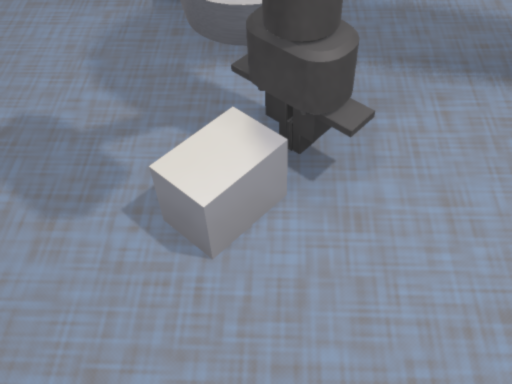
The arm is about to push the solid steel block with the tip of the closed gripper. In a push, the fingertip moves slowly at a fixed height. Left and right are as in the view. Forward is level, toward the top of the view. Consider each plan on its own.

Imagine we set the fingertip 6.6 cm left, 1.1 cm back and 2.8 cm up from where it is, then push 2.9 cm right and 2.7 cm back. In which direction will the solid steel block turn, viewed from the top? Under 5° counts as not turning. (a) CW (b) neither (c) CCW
a

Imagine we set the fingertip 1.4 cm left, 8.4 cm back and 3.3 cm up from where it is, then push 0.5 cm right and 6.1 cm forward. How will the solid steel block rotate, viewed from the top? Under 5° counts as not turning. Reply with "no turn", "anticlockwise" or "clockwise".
anticlockwise

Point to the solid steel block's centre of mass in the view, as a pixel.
(223, 181)

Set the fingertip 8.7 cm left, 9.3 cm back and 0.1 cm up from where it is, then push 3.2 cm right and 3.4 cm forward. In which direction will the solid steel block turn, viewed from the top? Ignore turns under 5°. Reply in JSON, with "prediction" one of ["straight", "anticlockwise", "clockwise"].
{"prediction": "straight"}

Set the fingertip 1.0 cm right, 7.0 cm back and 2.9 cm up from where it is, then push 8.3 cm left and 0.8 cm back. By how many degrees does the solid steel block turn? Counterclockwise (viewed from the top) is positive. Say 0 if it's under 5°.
-28

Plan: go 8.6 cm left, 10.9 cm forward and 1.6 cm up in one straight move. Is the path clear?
Yes.
